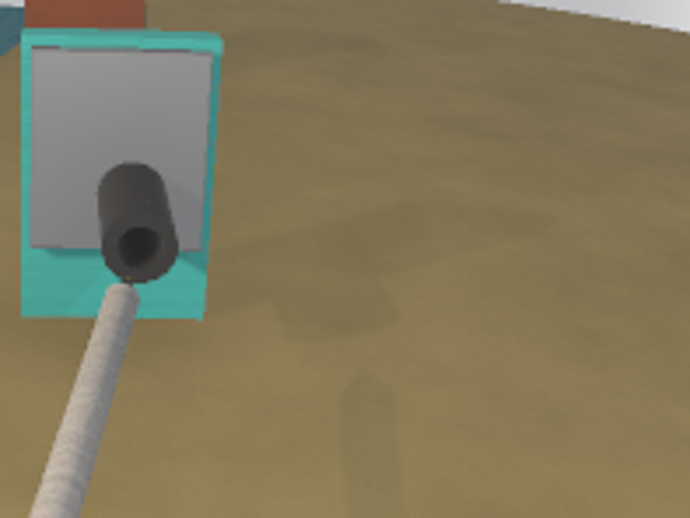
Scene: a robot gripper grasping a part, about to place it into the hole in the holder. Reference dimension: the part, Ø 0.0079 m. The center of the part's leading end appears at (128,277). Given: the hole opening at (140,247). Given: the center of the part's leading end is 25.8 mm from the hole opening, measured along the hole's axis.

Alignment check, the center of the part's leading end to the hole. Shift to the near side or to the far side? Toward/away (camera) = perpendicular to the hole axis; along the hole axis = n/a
far side
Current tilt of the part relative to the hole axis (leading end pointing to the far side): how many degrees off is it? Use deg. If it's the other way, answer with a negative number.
2
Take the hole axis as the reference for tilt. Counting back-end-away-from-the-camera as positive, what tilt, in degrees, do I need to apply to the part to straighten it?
2 degrees
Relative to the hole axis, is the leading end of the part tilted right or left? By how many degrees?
right, 10°
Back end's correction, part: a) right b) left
a
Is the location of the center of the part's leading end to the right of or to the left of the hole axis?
left
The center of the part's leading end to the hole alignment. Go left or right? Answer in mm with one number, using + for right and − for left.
4
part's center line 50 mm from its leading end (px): (98,375)
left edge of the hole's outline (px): (117,251)
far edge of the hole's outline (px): (142,268)
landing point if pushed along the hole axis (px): (123,237)
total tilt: 10°
